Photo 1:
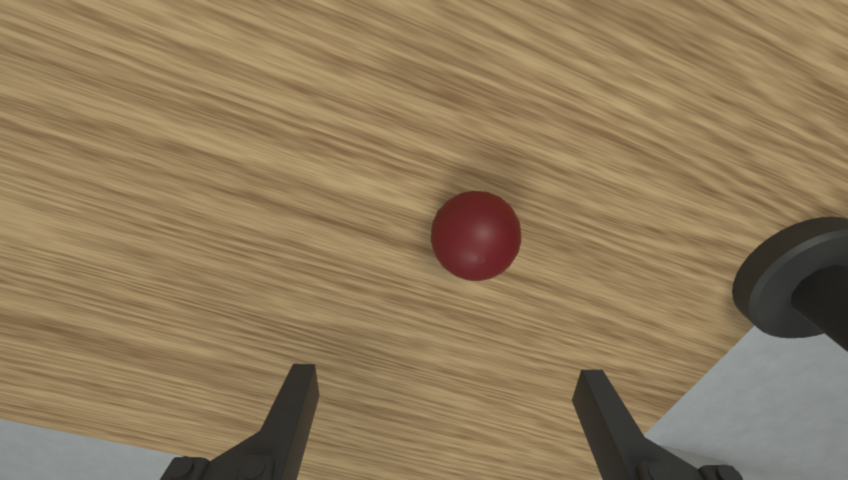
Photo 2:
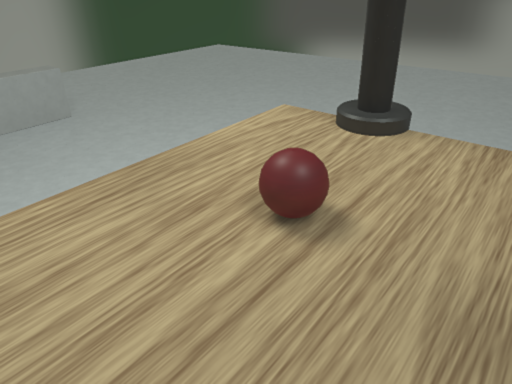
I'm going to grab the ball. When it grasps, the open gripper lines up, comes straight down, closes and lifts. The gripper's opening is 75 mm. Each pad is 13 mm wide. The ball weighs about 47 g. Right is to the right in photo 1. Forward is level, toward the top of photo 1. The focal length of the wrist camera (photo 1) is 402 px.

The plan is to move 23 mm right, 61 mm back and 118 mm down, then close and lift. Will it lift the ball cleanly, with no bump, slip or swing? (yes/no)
no

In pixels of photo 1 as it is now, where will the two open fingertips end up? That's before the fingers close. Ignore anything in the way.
[410, 297] and [531, 300]

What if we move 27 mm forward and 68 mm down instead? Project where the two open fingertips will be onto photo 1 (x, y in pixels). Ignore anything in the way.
[347, 199] and [532, 204]

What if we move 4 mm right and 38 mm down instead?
[352, 298] and [553, 303]

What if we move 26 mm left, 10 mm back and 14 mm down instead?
[253, 369] and [480, 373]
